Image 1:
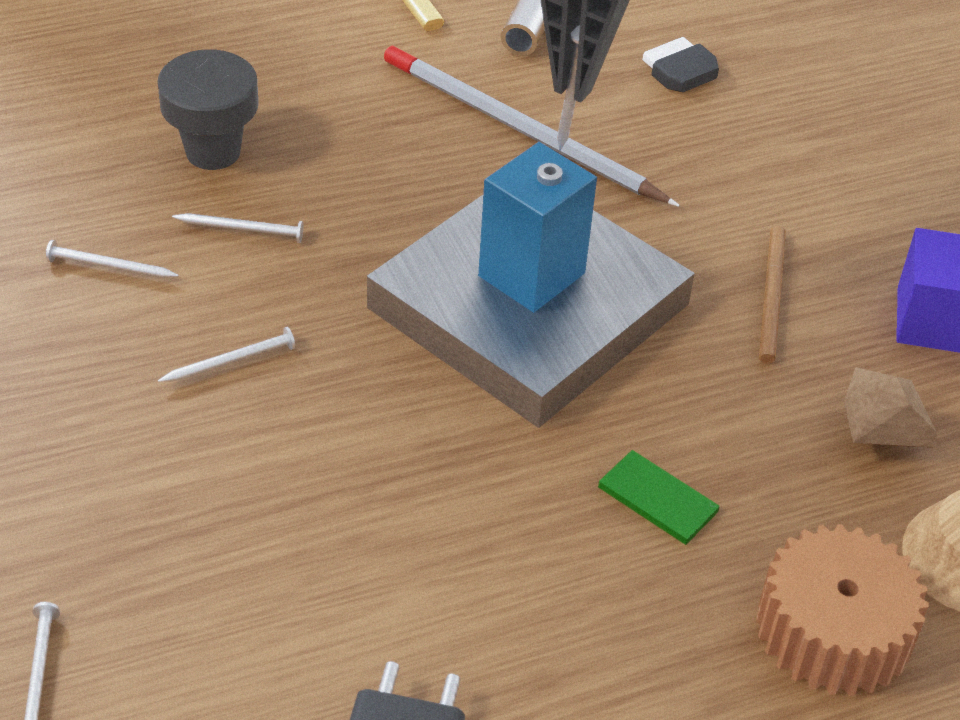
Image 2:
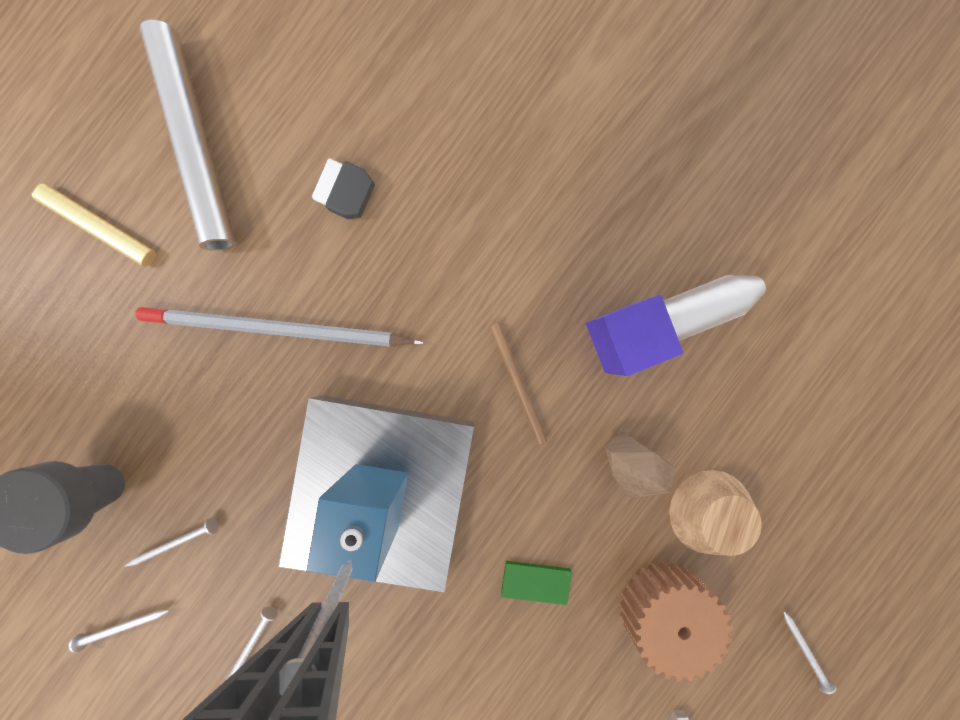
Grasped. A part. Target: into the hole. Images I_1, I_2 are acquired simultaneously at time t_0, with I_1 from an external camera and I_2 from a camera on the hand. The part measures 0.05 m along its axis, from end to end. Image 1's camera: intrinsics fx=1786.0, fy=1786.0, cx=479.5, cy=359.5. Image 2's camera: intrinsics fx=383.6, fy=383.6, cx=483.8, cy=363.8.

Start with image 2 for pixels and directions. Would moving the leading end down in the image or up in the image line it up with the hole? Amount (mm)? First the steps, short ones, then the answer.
Leading end at (350, 559), hole at (350, 540)
Gap along the axis ≈ 11.8 mm
Pushed straight in, it lands at (360, 543)
Its miss has a component of 2.9 px down in the image
Scale that way ≈ 2.62 px/mm
Offset = 2.9 / 2.62 = 1.1 mm
So: 1.1 mm up

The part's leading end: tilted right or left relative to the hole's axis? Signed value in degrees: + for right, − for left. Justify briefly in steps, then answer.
Leading end at (350, 559)
30 mm back along its center line: (324, 618)
If it were straight, that would be at (315, 618)
The difference has a component of 9.1 px right
At about 3.75 px/mm, that's 9.1 / 3.75 = 2.4 mm
Its rear end leans asin(2.4 / 30) = 5° that way, so its leading end points left
So: -5

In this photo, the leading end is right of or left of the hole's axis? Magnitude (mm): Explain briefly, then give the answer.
Leading end at (350, 559), hole at (350, 540)
Gap along the axis ≈ 11.8 mm
Pushed straight in, it lands at (360, 543)
Its miss has a component of 9.5 px right
Scale that way ≈ 2.67 px/mm
Offset = 9.5 / 2.67 = 3.6 mm
So: 3.6 mm right

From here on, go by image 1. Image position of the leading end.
(560, 149)

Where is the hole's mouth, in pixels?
(550, 170)

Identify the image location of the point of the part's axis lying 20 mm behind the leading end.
(569, 105)

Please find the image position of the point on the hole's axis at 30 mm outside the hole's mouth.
(556, 102)

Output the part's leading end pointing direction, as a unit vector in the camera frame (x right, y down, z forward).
[-0.12, 0.65, 0.75]

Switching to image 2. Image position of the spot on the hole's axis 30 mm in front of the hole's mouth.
(319, 588)

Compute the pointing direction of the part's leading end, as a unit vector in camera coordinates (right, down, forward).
[-0.11, -0.02, 0.99]

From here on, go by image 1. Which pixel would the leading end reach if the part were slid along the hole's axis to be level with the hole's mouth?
(557, 176)

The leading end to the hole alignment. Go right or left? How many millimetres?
2.7 mm left

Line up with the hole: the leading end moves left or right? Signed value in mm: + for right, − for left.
-2.7
